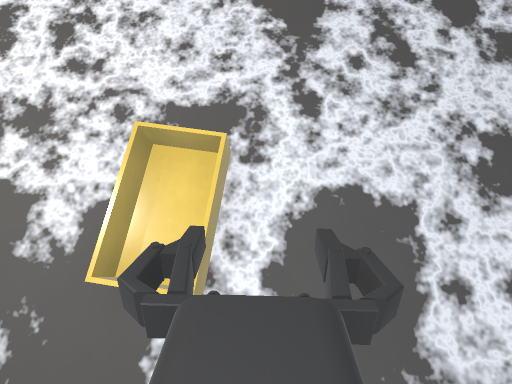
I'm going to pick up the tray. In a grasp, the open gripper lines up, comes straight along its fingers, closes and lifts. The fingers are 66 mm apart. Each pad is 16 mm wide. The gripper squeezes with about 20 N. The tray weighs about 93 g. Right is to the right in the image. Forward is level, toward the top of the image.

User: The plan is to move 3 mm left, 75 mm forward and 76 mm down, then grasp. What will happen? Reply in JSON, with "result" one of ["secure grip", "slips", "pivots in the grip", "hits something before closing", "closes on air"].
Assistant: {"result": "hits something before closing"}

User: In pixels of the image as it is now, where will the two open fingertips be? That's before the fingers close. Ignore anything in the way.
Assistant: [221, 168] and [291, 169]
